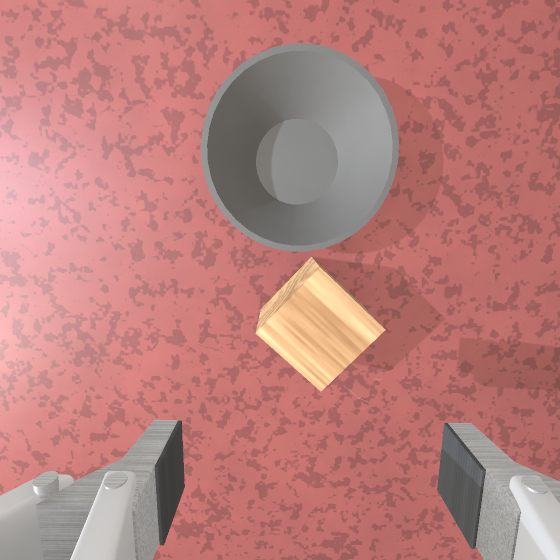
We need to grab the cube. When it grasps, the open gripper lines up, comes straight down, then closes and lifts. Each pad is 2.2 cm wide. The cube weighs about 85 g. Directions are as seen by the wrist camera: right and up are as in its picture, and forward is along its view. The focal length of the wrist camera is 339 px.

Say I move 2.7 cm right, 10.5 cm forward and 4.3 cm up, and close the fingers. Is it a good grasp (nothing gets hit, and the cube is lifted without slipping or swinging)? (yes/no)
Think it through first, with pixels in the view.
Open fingertips: (276, 294) and (402, 295)
Their height above the table: 3.4 cm
Way in: a finger hits the cube at (275, 320).
Answer: no
